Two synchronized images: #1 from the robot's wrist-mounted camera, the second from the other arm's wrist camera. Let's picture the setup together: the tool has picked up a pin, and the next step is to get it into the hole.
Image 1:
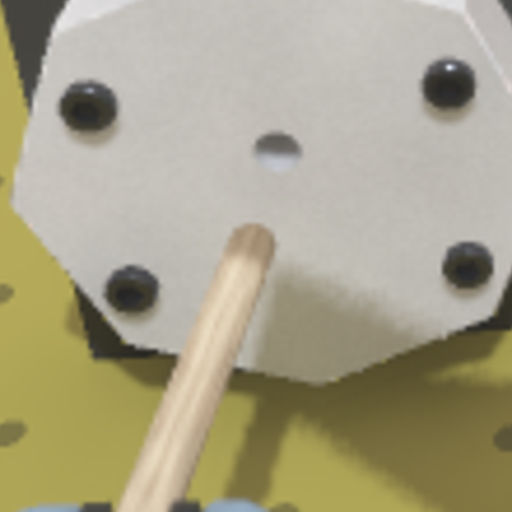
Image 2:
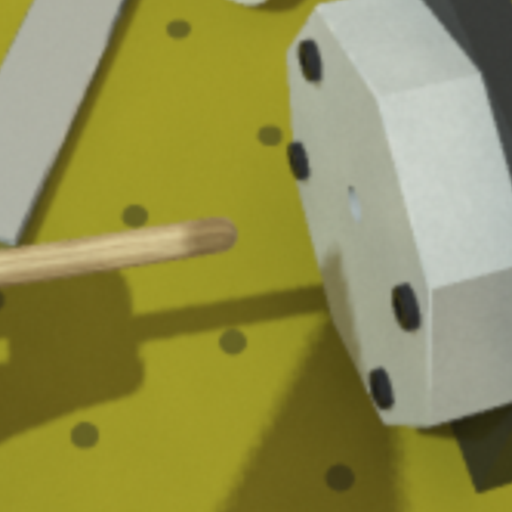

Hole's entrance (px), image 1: [277, 152]
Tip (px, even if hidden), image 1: [257, 232]
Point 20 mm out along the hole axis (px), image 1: [247, 268]
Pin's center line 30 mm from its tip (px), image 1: [169, 458]
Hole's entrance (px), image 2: [354, 204]
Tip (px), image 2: [236, 231]
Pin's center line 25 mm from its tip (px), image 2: [49, 261]
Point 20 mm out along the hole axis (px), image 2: [213, 239]
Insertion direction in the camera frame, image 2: [0.97, -0.21, 0.16]
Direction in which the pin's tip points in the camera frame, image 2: [0.98, -0.15, 0.11]
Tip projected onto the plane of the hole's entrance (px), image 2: [358, 202]
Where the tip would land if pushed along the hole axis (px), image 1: [282, 135]

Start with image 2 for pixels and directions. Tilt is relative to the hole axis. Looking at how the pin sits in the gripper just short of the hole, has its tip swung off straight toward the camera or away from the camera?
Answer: Its tip has swung 2° toward the camera.

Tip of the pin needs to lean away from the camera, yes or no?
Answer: Yes

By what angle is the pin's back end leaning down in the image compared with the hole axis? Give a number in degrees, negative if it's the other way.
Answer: -4

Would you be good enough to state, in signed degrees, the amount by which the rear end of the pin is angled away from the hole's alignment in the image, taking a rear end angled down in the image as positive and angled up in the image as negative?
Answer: -4°

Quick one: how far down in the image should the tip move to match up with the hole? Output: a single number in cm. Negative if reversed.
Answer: 0.03

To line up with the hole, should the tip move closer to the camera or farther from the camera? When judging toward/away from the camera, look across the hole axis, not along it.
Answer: Farther

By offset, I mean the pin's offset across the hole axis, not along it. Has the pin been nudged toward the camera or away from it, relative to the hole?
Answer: Toward it
